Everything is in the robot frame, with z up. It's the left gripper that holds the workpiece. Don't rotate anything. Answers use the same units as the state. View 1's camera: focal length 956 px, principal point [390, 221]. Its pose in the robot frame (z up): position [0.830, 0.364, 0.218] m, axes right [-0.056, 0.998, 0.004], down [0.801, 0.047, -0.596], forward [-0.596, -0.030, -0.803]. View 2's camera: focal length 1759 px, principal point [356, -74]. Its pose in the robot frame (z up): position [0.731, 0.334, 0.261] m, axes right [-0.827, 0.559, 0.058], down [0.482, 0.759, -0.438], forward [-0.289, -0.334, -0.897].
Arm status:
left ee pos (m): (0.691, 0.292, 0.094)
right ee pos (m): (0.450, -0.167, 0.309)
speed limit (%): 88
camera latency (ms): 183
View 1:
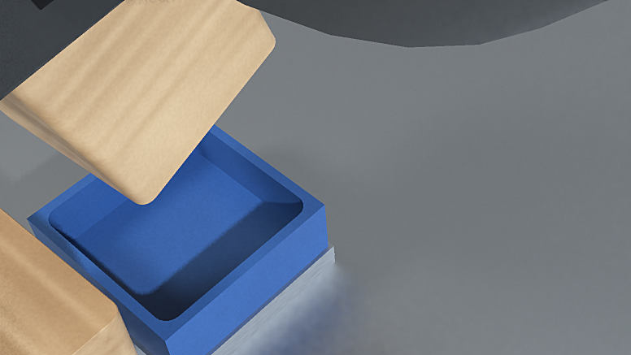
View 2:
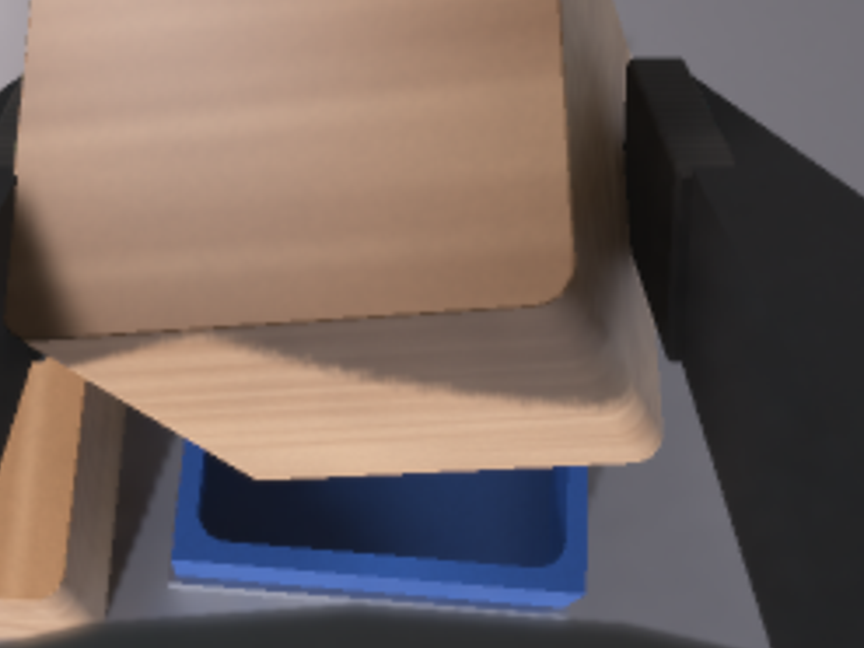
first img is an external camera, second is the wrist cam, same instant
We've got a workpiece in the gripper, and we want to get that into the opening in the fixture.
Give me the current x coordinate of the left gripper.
0.691
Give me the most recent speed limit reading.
88%
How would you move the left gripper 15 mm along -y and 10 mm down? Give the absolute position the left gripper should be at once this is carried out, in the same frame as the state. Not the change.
(0.691, 0.277, 0.084)
